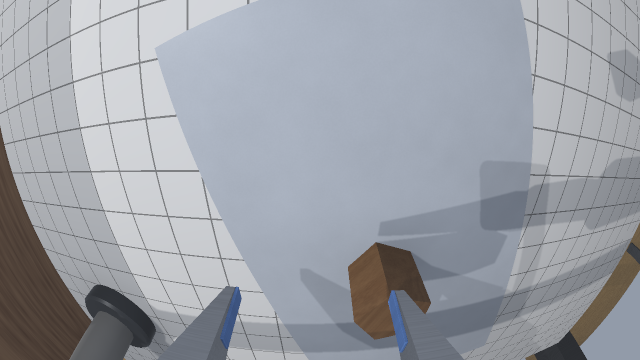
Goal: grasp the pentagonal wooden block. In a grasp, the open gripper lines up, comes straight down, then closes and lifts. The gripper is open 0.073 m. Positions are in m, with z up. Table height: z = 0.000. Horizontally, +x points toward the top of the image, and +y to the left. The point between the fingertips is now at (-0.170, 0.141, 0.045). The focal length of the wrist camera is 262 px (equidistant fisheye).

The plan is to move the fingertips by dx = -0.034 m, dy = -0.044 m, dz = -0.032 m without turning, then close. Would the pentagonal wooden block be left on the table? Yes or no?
No

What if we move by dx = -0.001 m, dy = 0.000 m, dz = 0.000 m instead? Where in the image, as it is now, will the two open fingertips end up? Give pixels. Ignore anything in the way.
(240, 293) and (389, 297)

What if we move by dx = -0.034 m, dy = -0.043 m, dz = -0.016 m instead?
(327, 311) and (438, 304)

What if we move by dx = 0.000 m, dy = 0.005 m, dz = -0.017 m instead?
(237, 268) and (373, 272)
